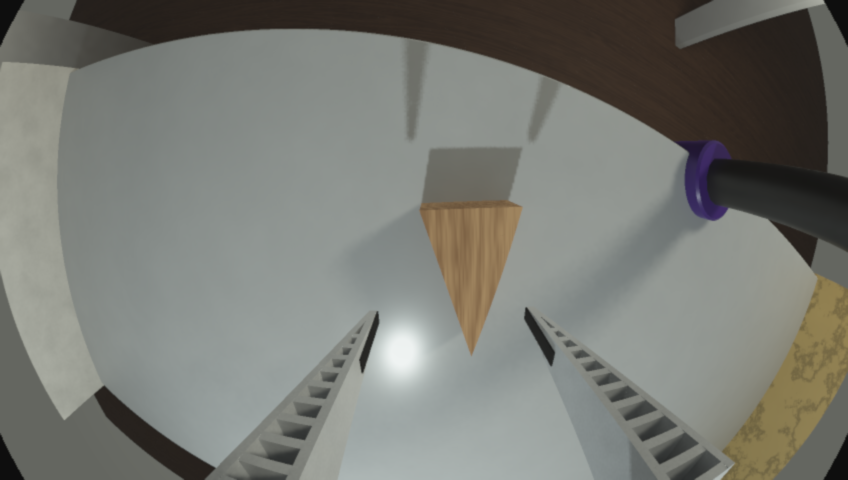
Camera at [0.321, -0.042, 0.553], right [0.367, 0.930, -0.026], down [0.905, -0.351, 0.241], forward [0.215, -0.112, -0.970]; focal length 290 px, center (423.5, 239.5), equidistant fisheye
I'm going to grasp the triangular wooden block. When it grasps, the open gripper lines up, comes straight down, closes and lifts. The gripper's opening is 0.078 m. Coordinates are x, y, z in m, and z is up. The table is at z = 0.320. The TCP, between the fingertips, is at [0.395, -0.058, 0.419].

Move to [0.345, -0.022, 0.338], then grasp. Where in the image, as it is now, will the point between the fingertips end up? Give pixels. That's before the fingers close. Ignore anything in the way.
[467, 190]

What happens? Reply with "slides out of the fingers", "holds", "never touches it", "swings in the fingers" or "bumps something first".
never touches it

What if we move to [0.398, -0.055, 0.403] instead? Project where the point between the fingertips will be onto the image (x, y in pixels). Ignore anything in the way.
[458, 306]

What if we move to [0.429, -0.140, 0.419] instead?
[348, 394]

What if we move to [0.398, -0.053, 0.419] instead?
[464, 317]

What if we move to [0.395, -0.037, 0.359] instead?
[475, 265]

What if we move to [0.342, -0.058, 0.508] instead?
[387, 318]

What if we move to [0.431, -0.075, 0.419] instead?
[445, 374]

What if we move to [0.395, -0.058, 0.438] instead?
[455, 337]

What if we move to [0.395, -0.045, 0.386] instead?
[469, 283]
